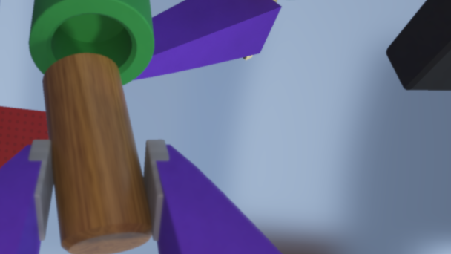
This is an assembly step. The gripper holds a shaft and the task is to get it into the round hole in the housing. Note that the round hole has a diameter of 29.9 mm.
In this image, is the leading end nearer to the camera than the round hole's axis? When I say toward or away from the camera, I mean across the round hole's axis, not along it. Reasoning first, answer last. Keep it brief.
Leading end at (80, 75), round hole at (91, 50)
Gap along the axis ≈ 8.0 mm
Pushed straight in, it lands at (80, 60)
Its miss has a component of 9.4 px further from the camera
Scale that way ≈ 2.01 px/mm
Offset = 9.4 / 2.01 = 4.7 mm
=> no
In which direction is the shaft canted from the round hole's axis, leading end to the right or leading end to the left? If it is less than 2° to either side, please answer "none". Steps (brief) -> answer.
Leading end at (80, 75)
50 mm back along its center line: (102, 203)
If it were straight, that would be at (76, 199)
The difference has a component of 25.9 px to the right
At about 3.28 px/mm, that's 25.9 / 3.28 = 7.9 mm
Its rear end leans asin(7.9 / 50) = 9° that way, so its leading end points to the left
=> left
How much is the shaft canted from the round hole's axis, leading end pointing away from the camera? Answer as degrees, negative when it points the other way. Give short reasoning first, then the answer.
If it were straight, the shaft would be seen about 47° from end-on
It's seen about 52° from end-on
Its rear end leans 52 - 47 = 5° further from the camera, so its leading end points nearer to the camera
=> -5
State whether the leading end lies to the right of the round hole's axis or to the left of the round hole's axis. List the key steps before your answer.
Leading end at (80, 75), round hole at (91, 50)
Gap along the axis ≈ 8.0 mm
Pushed straight in, it lands at (80, 60)
Its miss has a component of 10.4 px to the left
Scale that way ≈ 2.68 px/mm
Offset = 10.4 / 2.68 = 3.9 mm
=> left
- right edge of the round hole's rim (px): (131, 52)
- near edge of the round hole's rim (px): (92, 17)
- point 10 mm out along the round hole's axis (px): (91, 70)
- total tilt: 10°
